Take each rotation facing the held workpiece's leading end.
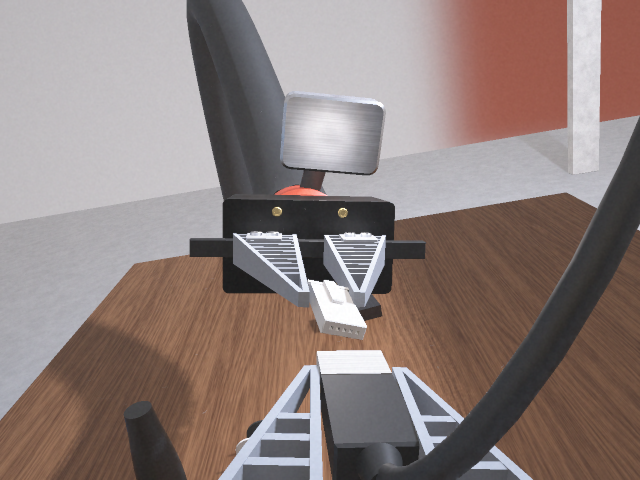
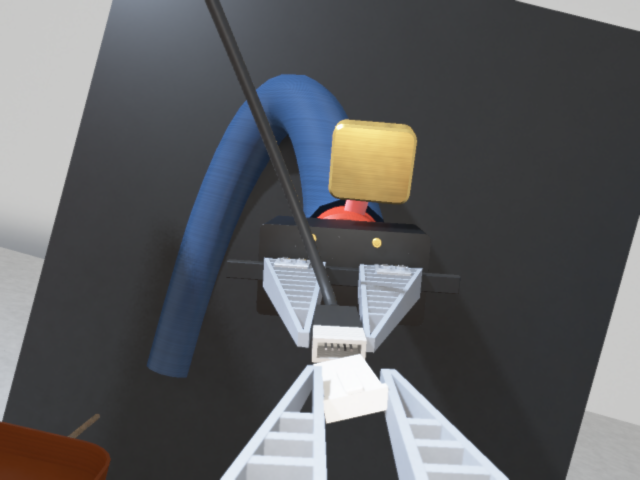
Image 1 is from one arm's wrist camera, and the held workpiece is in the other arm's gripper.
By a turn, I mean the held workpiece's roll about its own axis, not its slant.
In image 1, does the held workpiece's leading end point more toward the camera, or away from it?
Toward
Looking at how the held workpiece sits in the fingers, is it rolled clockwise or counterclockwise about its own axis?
Clockwise
